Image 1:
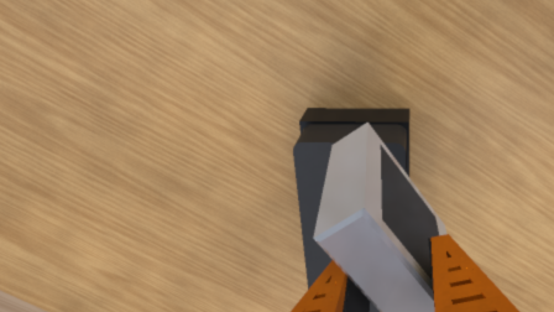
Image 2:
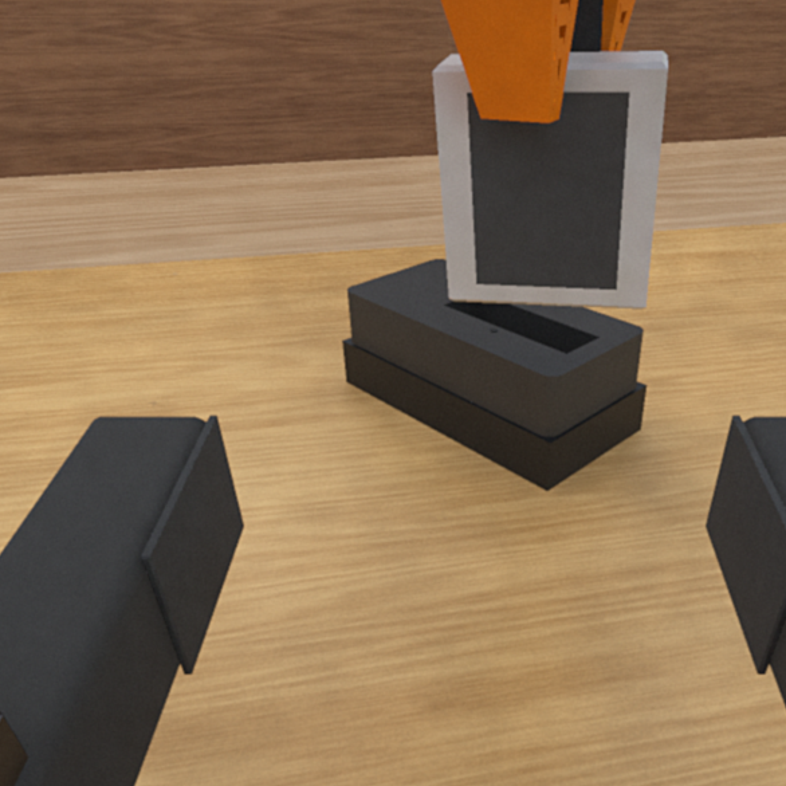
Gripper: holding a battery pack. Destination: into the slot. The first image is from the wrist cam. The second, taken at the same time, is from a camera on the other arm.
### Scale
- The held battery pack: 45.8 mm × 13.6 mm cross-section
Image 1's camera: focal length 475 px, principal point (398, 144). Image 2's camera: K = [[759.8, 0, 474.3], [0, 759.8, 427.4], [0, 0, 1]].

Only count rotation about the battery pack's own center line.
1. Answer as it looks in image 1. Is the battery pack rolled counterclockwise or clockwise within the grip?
counterclockwise

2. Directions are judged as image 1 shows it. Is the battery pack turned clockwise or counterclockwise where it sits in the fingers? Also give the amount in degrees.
18.8 degrees counterclockwise

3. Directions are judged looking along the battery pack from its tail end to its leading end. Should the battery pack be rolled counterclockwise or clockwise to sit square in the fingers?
clockwise

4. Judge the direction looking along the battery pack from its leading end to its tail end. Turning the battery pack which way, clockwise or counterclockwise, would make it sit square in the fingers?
counterclockwise
